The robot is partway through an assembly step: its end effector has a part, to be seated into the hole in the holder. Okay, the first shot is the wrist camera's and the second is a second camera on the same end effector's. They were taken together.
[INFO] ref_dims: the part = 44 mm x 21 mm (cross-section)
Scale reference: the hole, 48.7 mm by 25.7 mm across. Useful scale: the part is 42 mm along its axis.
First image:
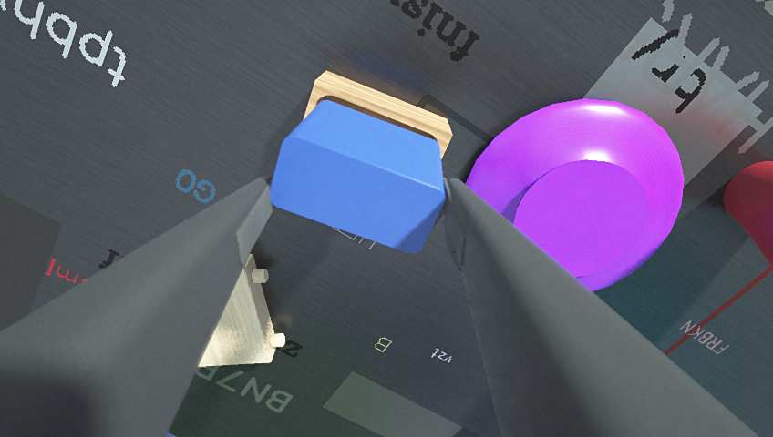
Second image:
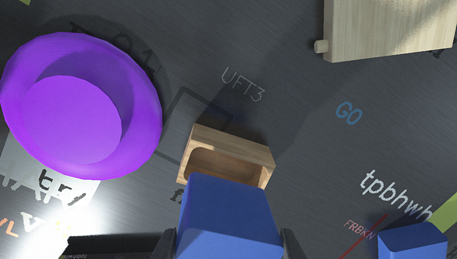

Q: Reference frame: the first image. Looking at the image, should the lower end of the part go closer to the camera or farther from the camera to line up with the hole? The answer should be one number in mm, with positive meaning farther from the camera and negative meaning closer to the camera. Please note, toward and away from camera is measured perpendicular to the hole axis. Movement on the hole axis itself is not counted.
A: 4.2

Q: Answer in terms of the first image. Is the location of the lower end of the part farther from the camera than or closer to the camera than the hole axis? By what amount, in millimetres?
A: 4.2 mm closer

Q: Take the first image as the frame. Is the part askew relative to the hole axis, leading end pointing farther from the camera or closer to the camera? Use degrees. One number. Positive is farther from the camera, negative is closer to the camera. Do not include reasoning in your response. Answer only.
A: -1

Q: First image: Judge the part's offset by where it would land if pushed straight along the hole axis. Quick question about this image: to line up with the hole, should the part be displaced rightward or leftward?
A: It should be displaced leftward.

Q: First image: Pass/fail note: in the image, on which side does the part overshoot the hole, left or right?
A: Right

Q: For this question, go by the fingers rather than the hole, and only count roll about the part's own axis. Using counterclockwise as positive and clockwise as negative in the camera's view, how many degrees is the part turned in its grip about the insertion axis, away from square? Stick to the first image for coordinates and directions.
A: -19°

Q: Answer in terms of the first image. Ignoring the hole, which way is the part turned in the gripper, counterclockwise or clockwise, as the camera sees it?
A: It's turned clockwise in the gripper.

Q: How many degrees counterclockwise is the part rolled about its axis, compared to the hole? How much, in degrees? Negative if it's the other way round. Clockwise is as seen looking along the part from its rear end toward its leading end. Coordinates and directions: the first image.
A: 1
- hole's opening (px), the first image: (370, 146)
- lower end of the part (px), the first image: (372, 148)
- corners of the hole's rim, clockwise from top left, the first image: (319, 90), (443, 138), (416, 197), (300, 153)
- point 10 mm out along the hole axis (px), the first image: (368, 154)
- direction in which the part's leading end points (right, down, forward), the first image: [0.08, -0.45, 0.89]
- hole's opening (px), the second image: (225, 174)
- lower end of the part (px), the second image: (223, 195)
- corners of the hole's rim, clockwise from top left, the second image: (193, 144), (270, 168), (254, 200), (181, 179)
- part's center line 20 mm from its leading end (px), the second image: (226, 220)
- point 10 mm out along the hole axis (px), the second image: (226, 183)
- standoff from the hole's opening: 15.7 mm
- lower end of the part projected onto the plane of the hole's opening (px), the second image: (223, 179)
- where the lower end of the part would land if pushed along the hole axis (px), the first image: (374, 136)

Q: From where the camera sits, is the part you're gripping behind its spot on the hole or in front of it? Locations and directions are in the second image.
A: Behind
